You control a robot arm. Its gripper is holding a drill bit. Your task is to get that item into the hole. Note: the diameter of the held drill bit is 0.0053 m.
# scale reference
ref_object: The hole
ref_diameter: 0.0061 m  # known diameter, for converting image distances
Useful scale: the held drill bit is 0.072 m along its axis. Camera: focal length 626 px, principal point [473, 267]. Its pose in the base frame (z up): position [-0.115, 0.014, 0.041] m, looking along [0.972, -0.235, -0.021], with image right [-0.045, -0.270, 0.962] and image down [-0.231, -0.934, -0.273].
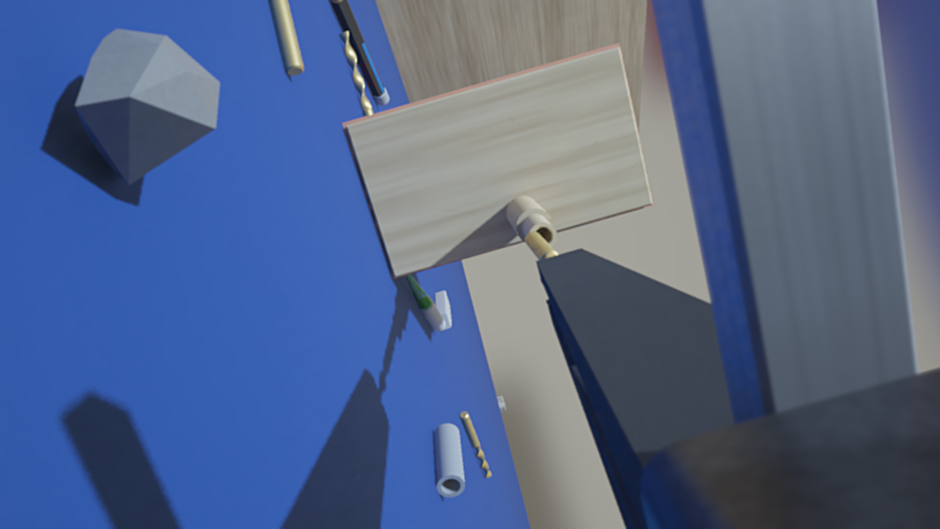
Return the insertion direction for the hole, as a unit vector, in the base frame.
[1.00, 0.00, 0.00]
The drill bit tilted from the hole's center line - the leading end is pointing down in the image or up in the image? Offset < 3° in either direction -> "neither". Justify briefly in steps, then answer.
Leading end at [532, 239]
20 mm back along its center line: [543, 251]
If it were straight, that would be at [541, 251]
The difference has a component of 0.4 px up in the image
At about 3.26 px/mm, that's 0.4 / 3.26 = 0.1 mm
Its back end leans asin(0.1 / 20) = 0° that way
Answer: neither
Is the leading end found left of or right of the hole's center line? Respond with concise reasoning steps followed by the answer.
Leading end at [532, 239], hole at [543, 236]
Gap along the axis ≈ 0.2 mm
Pushed straight in, it lands at [532, 239]
Its miss has a component of 10.3 px left
Scale that way ≈ 3.0 px/mm
Offset = 10.3 / 3.0 = 3.4 mm
Answer: Left
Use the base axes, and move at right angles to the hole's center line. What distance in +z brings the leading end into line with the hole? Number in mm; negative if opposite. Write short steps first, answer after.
Move right ≈ 3.4 mm, along [0.00, -0.27, 0.96]
Move down in the image ≈ -0.8 mm, along [0.00, -0.96, -0.27]
z: 3.4 × 0.96 + -0.8 × -0.27 = 3.5 mm
Answer: 3.5
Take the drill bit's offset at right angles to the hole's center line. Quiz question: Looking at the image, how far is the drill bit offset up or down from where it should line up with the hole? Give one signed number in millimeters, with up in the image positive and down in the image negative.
-0.8 mm
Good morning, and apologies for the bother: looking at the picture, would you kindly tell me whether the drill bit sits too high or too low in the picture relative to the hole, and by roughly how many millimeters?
Too low, by 0.8 mm
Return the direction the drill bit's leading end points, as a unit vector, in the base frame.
[1.00, 0.00, -0.02]
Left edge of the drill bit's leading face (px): [526, 239]
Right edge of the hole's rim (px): [552, 236]
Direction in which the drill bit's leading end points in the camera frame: [-0.06, -0.22, 0.97]
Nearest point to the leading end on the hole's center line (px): [543, 236]
